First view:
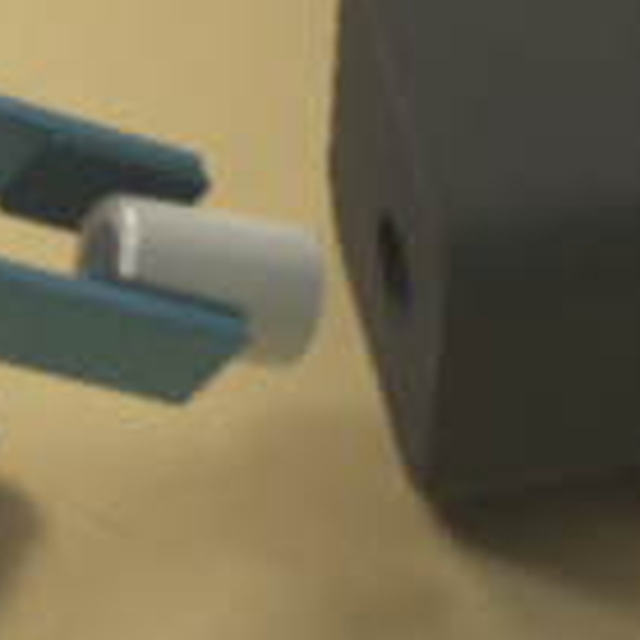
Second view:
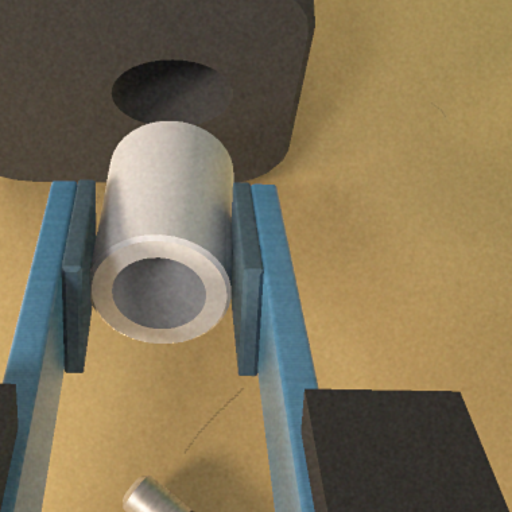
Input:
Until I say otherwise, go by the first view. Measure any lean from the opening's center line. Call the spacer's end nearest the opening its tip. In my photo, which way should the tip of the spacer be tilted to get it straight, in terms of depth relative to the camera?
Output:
Toward the camera

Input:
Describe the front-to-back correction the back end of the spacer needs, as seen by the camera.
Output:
Leaning away from the camera

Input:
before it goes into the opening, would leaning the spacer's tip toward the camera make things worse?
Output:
no

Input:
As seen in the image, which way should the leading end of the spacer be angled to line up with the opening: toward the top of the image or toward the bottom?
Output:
top

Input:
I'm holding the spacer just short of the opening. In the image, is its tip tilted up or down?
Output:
Down
